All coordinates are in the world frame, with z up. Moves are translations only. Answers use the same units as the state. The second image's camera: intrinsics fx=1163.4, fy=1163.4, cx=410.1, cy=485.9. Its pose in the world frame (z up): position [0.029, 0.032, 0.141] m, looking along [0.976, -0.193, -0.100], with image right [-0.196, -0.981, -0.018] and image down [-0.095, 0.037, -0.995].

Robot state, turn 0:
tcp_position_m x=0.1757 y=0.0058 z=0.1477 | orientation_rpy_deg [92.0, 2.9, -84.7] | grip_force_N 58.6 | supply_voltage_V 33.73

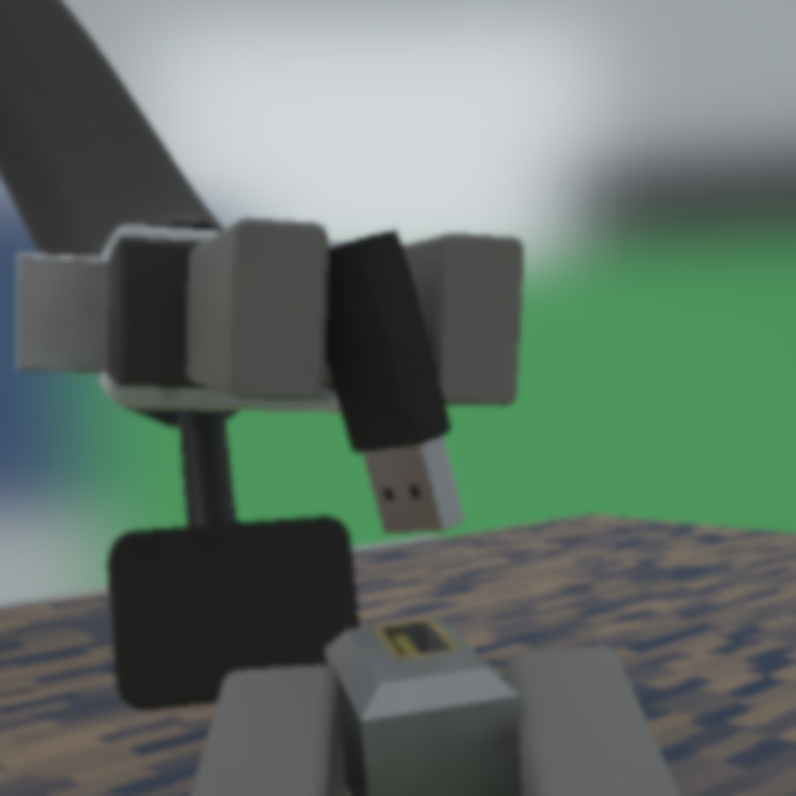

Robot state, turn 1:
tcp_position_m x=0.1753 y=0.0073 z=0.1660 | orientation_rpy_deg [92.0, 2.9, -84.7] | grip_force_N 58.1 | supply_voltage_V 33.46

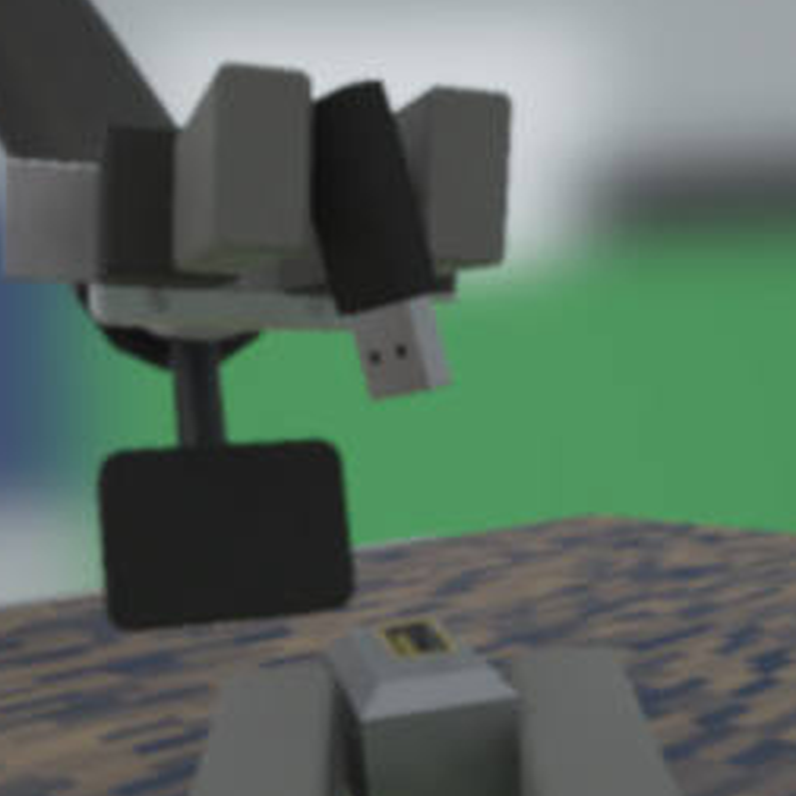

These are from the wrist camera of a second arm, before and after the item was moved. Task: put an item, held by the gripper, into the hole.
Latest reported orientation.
[92.0, 2.9, -84.7]
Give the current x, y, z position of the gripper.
x=0.1753 y=0.0073 z=0.1660
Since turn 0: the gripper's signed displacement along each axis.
x=-0.0004 y=0.0015 z=0.0183
